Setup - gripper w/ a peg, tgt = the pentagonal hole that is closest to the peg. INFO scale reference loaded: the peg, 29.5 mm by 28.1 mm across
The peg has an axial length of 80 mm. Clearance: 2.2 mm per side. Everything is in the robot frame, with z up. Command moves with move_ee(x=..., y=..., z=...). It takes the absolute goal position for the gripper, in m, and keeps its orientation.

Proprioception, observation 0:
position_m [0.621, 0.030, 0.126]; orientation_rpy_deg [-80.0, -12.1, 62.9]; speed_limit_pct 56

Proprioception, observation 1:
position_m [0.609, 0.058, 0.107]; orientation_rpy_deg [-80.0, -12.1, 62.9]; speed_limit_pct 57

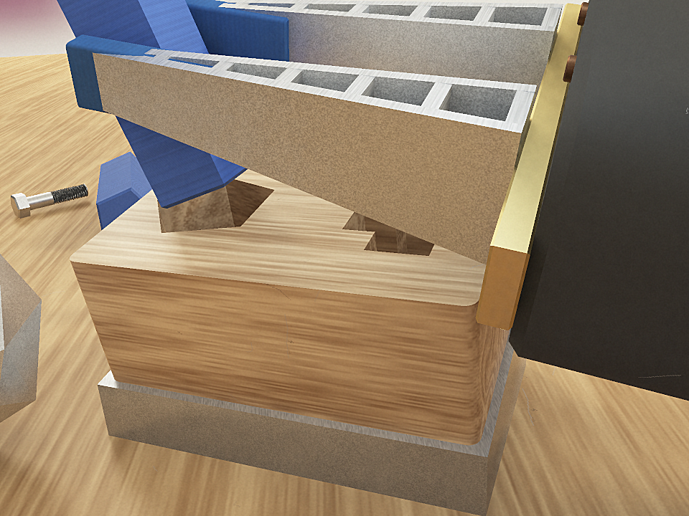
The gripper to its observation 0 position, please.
move_ee(x=0.621, y=0.030, z=0.126)

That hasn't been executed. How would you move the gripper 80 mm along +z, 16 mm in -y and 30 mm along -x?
move_ee(x=0.579, y=0.042, z=0.187)
